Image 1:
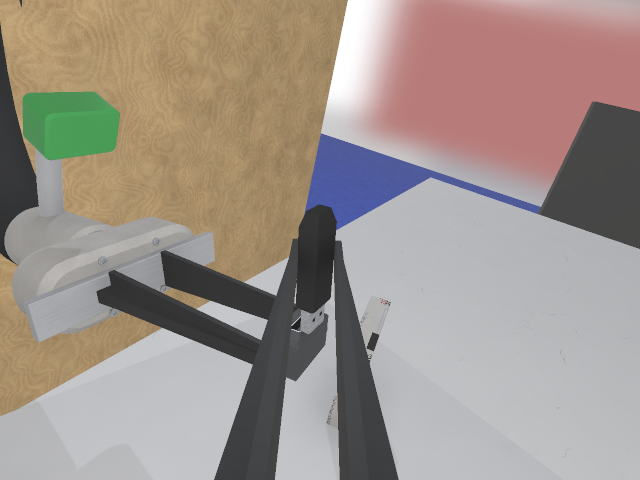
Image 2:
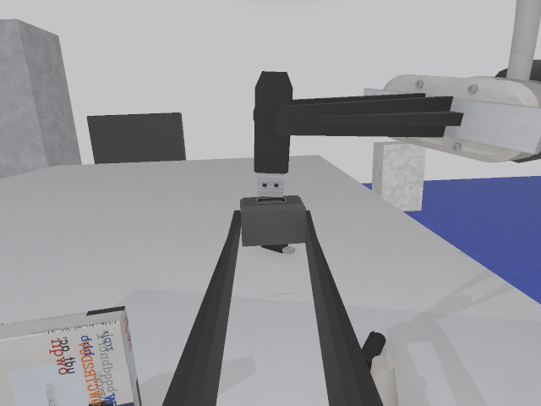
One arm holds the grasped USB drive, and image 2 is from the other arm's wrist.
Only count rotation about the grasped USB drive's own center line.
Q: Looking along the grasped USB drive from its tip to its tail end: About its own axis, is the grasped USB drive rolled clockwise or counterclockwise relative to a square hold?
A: Counterclockwise
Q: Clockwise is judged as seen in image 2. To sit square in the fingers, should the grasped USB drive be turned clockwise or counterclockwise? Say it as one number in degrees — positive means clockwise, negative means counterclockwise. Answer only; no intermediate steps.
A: -31.4
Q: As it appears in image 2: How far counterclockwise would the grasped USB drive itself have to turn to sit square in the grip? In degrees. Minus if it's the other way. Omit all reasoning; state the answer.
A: 31.4
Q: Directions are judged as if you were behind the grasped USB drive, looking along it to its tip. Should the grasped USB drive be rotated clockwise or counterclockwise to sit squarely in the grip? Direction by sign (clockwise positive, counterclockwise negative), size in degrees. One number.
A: -31.4
